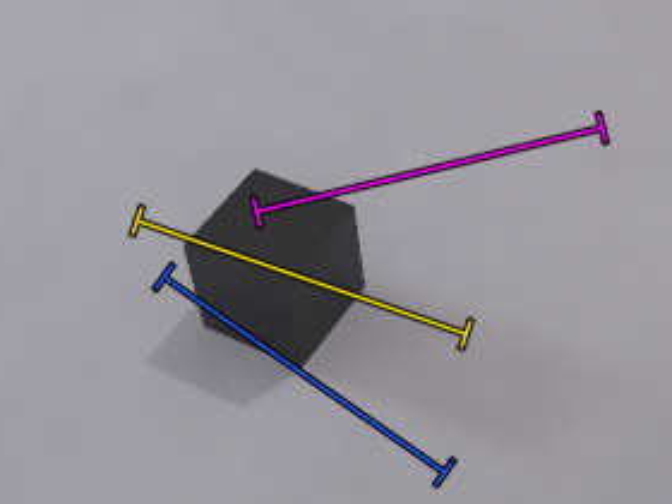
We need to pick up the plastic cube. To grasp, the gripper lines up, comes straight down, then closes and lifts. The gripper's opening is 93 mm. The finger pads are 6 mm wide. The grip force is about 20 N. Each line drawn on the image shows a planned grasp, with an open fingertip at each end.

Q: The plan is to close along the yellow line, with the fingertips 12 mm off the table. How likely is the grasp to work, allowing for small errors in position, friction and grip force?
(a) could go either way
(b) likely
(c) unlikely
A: b
